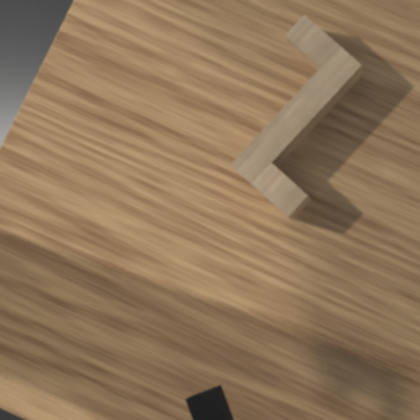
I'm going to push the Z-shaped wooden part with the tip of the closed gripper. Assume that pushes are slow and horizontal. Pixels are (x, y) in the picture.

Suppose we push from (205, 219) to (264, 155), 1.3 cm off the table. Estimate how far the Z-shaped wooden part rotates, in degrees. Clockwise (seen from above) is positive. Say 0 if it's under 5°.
0
